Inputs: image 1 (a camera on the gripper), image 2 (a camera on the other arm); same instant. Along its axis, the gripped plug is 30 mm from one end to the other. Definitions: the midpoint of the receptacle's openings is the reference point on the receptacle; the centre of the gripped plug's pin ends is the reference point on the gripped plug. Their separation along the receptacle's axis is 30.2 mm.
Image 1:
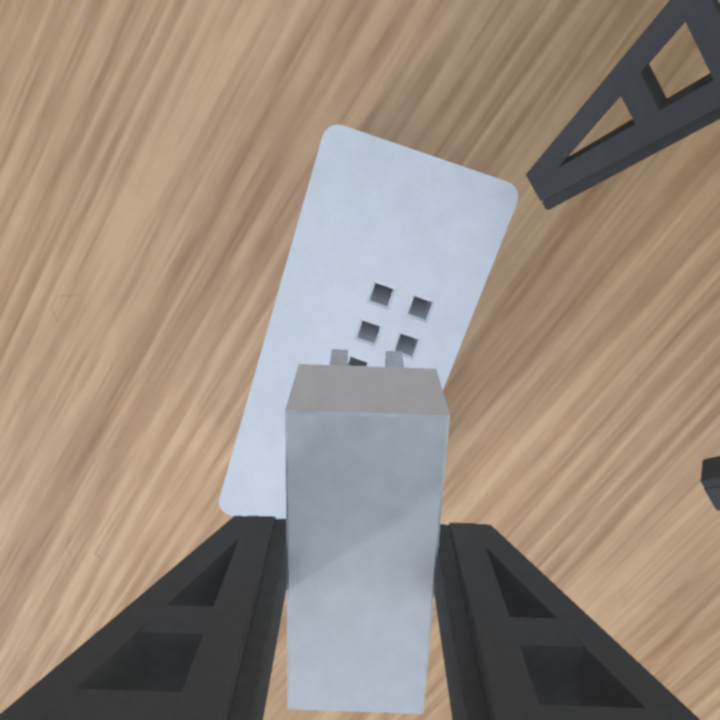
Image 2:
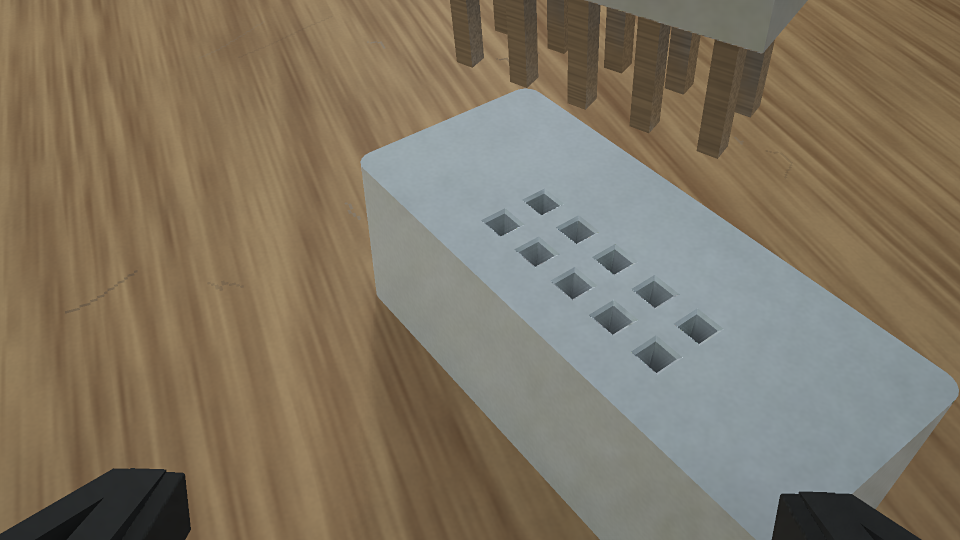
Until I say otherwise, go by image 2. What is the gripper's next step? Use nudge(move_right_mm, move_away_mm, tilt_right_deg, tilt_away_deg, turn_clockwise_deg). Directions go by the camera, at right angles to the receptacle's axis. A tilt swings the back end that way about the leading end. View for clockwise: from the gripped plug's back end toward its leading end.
nudge(2.7, -0.4, 4, 4, 16)
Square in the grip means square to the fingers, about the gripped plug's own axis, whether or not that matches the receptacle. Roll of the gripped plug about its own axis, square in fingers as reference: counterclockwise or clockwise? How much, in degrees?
0°
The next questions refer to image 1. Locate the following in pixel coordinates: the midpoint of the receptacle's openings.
x=374, y=374
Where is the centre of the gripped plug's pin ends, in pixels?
x=362, y=453
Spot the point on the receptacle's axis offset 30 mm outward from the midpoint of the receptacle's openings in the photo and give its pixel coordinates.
x=358, y=436
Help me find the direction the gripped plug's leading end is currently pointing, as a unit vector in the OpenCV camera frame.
[0.01, -0.34, 0.94]
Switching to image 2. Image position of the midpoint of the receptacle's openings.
x=594, y=271
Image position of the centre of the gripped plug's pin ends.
x=600, y=82
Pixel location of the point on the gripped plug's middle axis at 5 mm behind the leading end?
x=602, y=45
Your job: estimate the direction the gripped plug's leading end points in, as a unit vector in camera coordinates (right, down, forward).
[0.08, 0.66, 0.75]
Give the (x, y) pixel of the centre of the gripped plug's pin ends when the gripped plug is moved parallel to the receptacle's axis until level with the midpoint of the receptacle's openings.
x=576, y=266
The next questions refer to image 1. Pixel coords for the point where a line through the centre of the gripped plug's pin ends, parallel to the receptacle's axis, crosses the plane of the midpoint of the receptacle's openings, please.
x=378, y=387
